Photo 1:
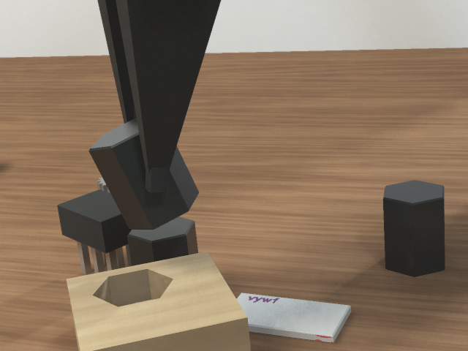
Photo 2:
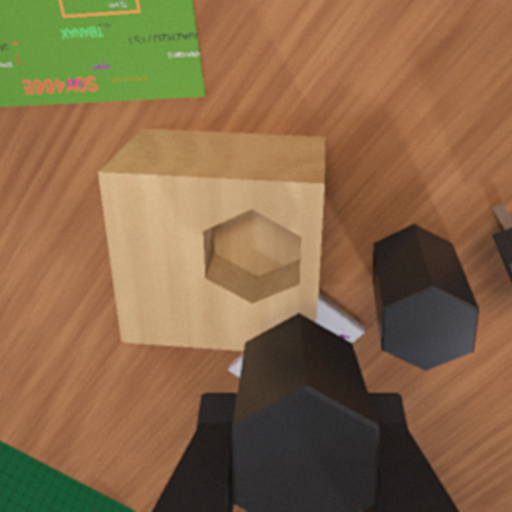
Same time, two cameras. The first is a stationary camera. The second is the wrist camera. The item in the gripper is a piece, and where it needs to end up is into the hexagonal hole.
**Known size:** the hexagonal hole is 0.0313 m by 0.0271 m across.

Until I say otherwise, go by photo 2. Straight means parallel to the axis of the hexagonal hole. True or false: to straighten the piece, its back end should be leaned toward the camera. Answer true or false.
false

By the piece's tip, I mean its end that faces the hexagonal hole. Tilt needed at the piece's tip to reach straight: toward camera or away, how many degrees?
Toward, 18°

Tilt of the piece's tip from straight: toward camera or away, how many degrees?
Away, 18°

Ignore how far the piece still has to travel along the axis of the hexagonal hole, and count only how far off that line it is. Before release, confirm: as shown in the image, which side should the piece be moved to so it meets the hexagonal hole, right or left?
Left

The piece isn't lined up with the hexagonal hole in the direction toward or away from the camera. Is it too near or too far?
Too far

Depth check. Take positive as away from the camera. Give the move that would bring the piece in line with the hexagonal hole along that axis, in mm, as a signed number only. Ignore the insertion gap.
-16.2

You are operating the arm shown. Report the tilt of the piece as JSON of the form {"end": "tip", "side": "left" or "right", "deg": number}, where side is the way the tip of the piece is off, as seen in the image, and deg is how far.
{"end": "tip", "side": "left", "deg": 3}

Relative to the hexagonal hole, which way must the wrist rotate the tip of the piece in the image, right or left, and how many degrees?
Right, 3 degrees
